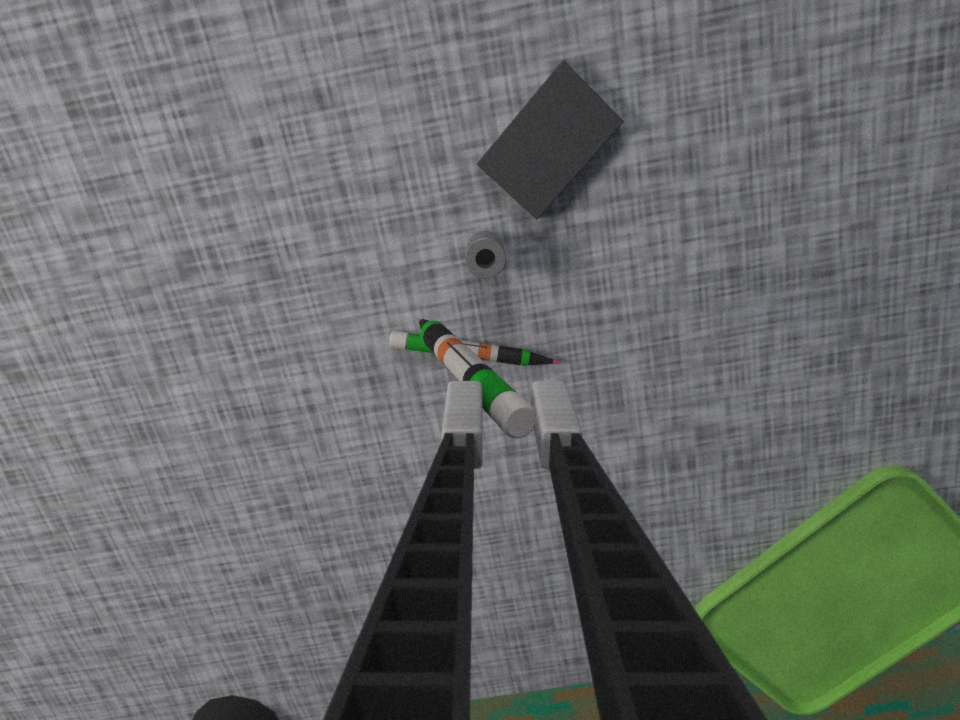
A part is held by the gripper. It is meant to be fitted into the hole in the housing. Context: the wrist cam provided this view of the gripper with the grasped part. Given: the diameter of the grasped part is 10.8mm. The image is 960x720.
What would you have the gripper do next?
Tilt the part's tail end 20° to the left, pivoting on its leading end. Move the part 29.8 mm to the right and 12.4 mm toward the top of the picture. Then guide it straight in.
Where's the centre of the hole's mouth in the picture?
(485, 258)
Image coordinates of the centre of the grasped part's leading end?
(419, 319)
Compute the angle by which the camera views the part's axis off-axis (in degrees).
21
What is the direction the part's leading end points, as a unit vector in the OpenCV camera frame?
[-0.35, -0.32, 0.88]
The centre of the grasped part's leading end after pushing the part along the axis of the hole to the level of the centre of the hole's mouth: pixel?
(432, 280)
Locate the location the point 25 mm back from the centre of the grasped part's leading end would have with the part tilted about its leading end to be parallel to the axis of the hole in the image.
(413, 336)
